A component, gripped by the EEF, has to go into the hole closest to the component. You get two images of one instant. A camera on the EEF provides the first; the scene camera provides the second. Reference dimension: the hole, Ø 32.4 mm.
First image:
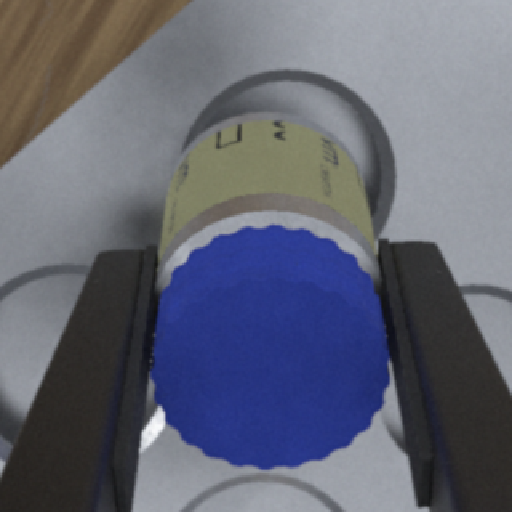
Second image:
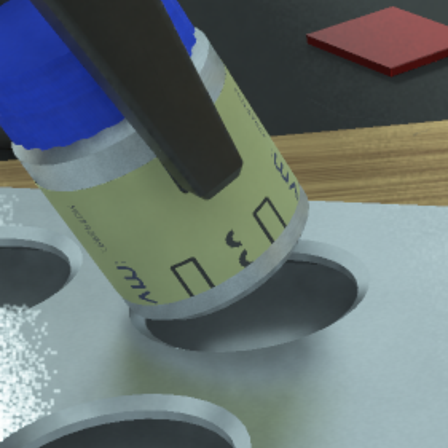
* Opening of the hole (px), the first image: x=287, y=179
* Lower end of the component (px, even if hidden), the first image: x=266, y=195
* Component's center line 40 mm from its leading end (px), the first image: x=270, y=349
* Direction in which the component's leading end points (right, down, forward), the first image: [-0.03, -0.45, 0.89]
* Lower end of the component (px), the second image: x=222, y=256
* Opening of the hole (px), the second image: x=250, y=292
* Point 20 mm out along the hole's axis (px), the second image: x=230, y=172
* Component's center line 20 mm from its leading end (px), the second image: x=153, y=156
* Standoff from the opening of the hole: 5.2 mm
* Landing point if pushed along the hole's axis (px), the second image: x=228, y=286
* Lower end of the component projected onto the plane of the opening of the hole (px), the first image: x=264, y=190
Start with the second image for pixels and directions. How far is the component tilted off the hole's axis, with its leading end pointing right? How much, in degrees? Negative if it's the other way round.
21
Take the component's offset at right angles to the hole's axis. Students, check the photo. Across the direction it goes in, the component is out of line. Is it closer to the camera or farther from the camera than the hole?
Farther
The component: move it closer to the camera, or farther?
Closer
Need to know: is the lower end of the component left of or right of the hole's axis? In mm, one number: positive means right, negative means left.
-3.2
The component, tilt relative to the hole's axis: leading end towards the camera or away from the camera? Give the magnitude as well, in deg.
Away, 6°
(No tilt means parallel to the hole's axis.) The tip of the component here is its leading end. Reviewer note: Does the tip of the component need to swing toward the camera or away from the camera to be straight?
The tip needs to swing 6° toward the camera.
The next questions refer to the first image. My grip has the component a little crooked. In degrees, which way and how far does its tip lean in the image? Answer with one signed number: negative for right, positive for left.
-3°
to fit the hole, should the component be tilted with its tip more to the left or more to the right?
left
